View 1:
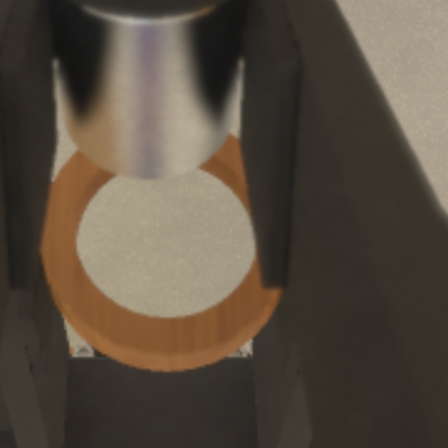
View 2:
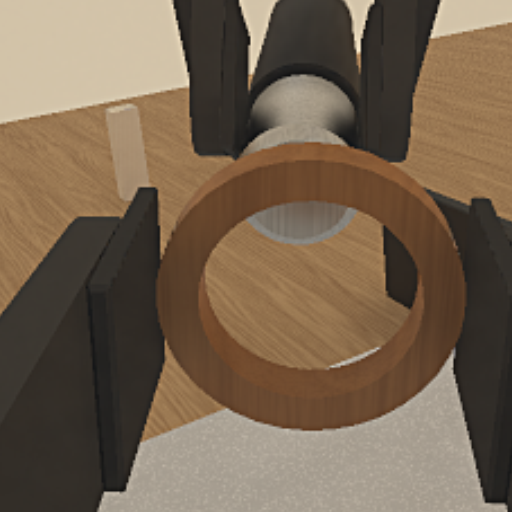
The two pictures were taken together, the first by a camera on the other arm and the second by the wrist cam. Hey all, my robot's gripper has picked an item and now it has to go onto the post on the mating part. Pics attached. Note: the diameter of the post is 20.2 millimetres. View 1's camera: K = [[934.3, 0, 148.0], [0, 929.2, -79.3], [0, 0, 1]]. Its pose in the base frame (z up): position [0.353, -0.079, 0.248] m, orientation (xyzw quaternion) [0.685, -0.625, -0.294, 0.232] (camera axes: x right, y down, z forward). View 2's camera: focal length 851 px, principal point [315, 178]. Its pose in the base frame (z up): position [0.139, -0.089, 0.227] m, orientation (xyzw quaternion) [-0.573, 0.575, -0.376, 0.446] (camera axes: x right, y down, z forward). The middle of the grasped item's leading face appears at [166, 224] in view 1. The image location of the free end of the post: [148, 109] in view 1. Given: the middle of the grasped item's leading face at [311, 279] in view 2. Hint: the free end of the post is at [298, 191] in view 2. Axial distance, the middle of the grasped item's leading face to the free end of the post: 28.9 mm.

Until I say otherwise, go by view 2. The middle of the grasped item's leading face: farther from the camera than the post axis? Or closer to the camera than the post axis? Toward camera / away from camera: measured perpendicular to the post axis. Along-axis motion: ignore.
closer

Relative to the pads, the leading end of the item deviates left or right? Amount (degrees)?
0.0°

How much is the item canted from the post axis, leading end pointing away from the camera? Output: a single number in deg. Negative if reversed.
0.1

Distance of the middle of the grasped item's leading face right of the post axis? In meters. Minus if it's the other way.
0.002

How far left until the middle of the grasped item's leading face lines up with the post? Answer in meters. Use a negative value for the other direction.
0.002
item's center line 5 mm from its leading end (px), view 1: [165, 239]
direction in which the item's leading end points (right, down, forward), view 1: [0.00, -0.68, -0.73]
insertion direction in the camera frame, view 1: [0.00, -0.68, -0.73]
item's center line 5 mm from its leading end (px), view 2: [311, 300]
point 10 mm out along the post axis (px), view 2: [296, 218]
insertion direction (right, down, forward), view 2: [0.01, -0.37, 0.93]
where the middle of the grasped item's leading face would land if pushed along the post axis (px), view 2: [314, 187]
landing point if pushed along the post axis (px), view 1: [169, 114]
